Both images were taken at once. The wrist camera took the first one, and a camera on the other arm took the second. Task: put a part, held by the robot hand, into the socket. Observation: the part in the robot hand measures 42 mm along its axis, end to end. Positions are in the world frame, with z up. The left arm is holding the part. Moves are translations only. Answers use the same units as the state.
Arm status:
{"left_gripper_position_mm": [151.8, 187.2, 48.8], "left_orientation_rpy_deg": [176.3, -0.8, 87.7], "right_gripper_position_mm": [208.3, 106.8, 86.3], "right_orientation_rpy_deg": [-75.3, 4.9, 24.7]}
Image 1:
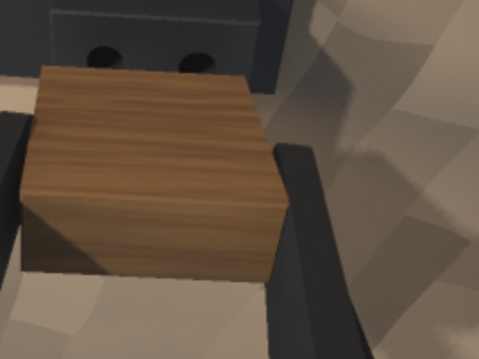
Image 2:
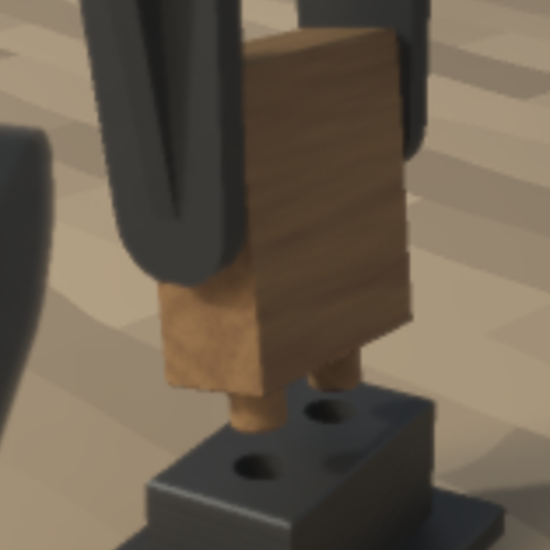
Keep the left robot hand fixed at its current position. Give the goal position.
[151.8, 187.2, 48.8]
